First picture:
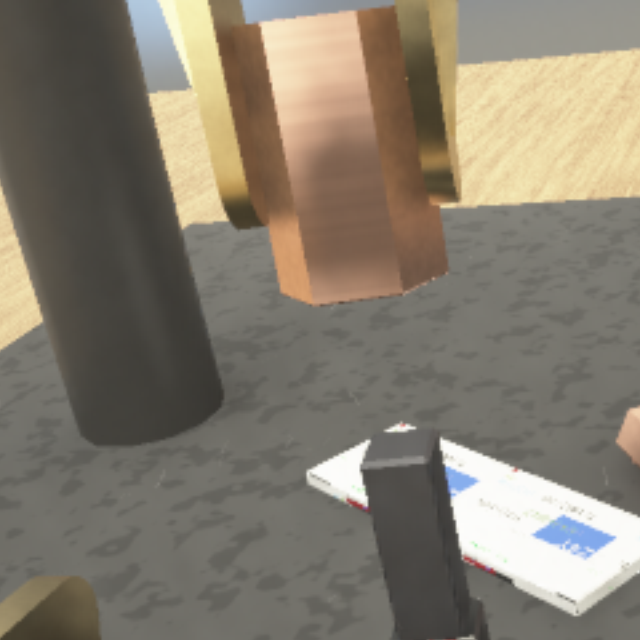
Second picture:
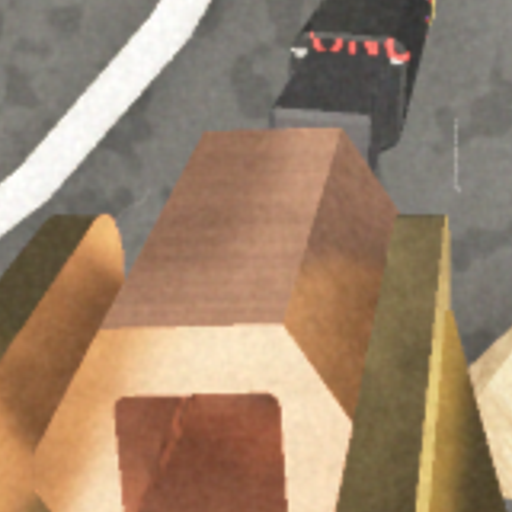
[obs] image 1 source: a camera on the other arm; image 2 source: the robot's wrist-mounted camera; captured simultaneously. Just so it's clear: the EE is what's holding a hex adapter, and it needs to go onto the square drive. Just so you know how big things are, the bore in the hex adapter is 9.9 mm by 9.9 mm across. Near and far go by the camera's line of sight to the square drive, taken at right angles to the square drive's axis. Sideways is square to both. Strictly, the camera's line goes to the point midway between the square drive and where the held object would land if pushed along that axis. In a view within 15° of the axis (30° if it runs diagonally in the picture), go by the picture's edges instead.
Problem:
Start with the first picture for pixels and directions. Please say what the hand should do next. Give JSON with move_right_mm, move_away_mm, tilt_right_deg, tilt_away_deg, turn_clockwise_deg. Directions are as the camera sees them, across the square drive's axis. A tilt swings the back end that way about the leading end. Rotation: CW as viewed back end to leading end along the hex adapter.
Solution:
{"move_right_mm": -0.1, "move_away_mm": 0.1, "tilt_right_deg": -2, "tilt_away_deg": -6, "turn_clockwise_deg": 7}
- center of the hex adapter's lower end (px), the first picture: [365, 283]
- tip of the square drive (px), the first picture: [398, 444]
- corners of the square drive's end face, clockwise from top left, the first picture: [374, 433], [432, 427], [423, 455], [363, 461]
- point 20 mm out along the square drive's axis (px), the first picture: [370, 307]
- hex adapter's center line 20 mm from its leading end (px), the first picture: [338, 126]
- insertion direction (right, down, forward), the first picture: [0.12, 0.91, 0.40]
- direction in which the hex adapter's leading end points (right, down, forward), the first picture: [0.12, 0.95, 0.29]
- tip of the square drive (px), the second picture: [315, 162]
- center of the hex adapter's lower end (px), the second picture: [281, 238]
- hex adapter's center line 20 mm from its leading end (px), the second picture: [238, 362]
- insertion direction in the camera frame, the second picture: [-0.01, -0.11, 0.99]
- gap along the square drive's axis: 23.3 mm
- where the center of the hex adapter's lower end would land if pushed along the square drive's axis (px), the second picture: [314, 162]
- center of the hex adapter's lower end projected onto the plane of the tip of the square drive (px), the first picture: [399, 444]
